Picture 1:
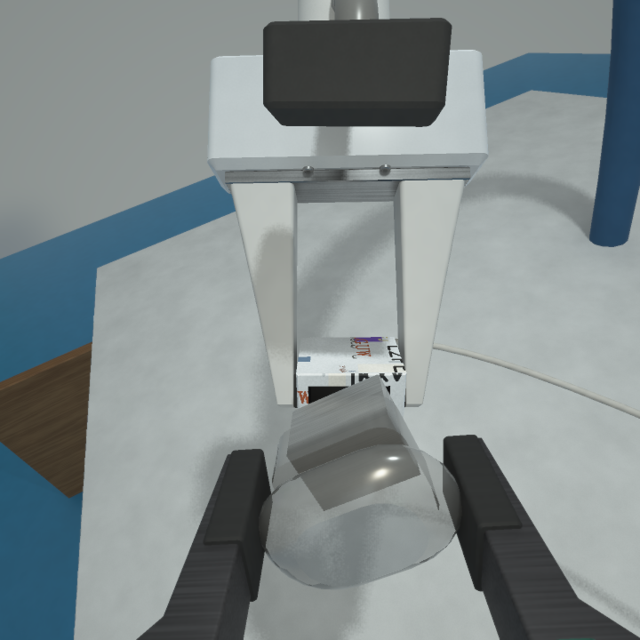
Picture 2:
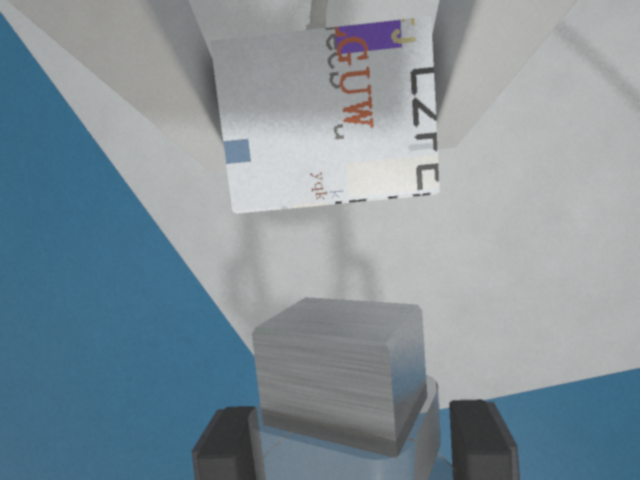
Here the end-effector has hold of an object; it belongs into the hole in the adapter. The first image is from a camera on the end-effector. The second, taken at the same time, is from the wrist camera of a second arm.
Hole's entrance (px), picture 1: (348, 411)
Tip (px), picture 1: (350, 417)
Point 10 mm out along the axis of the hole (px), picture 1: (350, 427)
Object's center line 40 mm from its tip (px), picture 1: (357, 516)
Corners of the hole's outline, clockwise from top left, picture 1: (307, 386), (390, 385), (387, 436), (309, 436)
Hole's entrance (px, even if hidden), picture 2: (331, 199)
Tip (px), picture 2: (338, 315)
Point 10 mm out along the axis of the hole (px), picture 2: (335, 239)
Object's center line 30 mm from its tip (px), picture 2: (350, 440)
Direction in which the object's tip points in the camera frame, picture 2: [-0.10, -0.98, -0.16]
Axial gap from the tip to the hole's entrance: 24.4 mm
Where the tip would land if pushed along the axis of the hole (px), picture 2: (328, 204)
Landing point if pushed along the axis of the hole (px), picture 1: (347, 379)
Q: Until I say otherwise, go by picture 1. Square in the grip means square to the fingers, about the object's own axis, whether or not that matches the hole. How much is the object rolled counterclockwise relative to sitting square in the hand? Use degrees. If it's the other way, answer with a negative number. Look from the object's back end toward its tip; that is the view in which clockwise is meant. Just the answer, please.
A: 22
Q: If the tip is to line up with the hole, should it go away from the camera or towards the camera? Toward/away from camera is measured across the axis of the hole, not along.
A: Away
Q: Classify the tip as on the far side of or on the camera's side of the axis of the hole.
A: Camera's side
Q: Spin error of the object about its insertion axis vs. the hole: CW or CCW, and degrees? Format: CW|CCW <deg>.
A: CCW 27
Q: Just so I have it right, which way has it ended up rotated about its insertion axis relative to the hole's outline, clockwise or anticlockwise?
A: Anticlockwise
